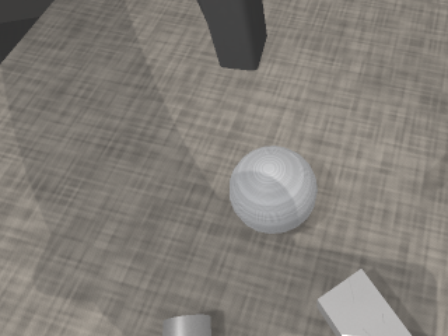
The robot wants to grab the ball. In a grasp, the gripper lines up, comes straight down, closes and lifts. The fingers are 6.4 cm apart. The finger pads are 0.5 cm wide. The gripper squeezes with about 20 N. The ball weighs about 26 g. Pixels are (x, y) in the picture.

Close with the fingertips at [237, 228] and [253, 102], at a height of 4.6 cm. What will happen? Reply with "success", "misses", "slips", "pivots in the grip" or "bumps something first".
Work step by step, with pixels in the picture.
Way in: clear.
Between the pads: nothing. They close 0.4 cm short of it.
Answer: misses
